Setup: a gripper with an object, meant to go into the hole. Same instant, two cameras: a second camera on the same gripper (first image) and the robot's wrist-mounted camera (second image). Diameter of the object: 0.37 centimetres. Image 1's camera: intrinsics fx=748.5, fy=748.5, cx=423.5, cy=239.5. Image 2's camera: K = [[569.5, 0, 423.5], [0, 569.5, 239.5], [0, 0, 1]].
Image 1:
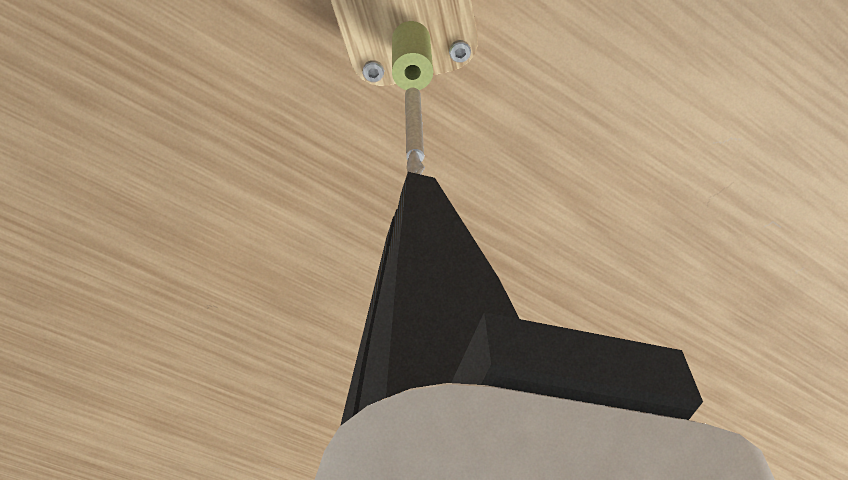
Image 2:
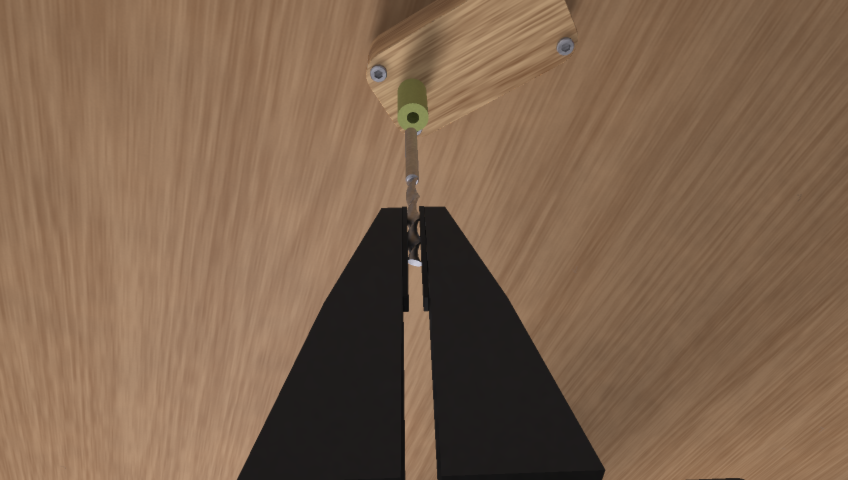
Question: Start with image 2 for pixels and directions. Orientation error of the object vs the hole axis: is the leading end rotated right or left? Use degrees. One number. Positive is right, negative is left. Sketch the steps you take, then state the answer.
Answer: Leading end at [410, 132]
50 mm back along its center line: [413, 229]
If it were straight, that would be at [413, 229]
The difference has a component of 0.0 px left
At about 4.15 px/mm, that's 0.0 / 4.15 = 0.0 mm
Its back end leans asin(0.0 / 50) = 0° that way
Answer: 0
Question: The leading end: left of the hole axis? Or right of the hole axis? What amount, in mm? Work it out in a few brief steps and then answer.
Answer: Leading end at [410, 132], hole at [412, 117]
Gap along the axis ≈ 9.7 mm
Pushed straight in, it lands at [410, 117]
Its miss has a component of 2.5 px left
Scale that way ≈ 3.09 px/mm
Offset = 2.5 / 3.09 = 0.8 mm
Answer: 0.8 mm left
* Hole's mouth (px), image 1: [412, 72]
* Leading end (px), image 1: [412, 93]
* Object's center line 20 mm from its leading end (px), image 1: [414, 137]
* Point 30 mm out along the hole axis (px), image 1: [415, 135]
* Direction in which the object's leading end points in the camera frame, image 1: [-0.03, -0.62, 0.78]
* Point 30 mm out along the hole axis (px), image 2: [414, 165]
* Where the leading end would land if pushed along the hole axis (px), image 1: [411, 75]
